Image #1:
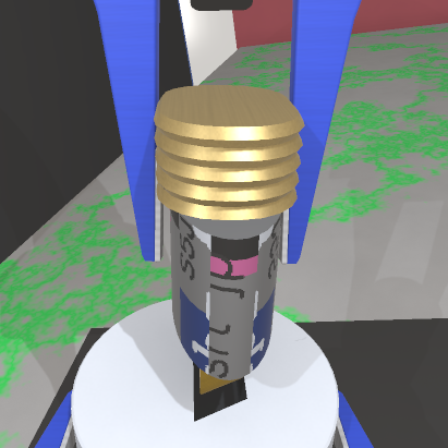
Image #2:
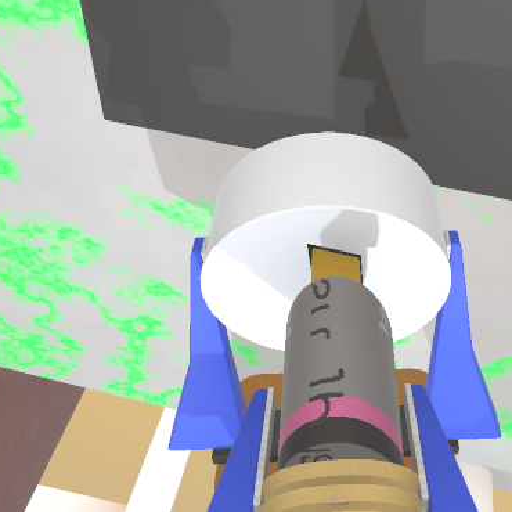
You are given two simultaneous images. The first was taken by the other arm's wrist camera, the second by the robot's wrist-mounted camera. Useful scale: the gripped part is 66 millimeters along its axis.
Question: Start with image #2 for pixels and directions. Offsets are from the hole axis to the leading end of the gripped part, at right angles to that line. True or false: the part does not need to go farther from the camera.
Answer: False
